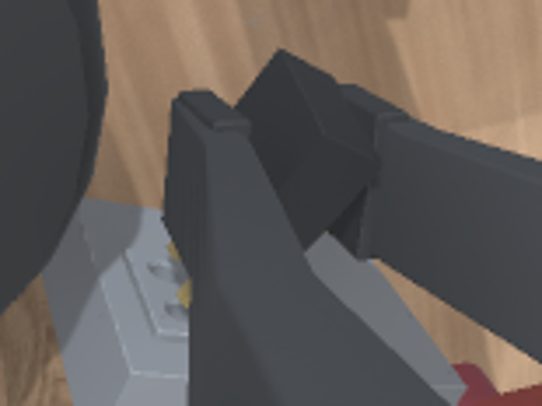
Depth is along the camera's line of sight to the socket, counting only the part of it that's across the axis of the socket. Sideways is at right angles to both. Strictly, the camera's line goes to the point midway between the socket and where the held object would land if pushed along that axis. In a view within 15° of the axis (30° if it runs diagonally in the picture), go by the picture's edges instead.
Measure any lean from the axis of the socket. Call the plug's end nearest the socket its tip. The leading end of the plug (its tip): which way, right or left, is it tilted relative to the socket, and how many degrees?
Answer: Left, 16°
